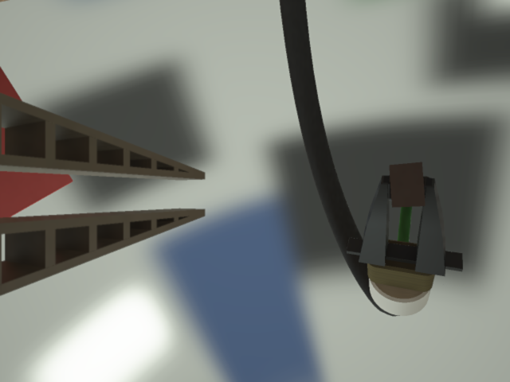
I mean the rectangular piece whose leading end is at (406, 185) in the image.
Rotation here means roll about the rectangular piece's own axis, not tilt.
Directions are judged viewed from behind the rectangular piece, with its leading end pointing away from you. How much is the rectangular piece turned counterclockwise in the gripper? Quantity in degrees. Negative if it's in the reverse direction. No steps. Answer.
-9

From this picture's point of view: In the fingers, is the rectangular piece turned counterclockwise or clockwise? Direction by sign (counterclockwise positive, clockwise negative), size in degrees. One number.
9
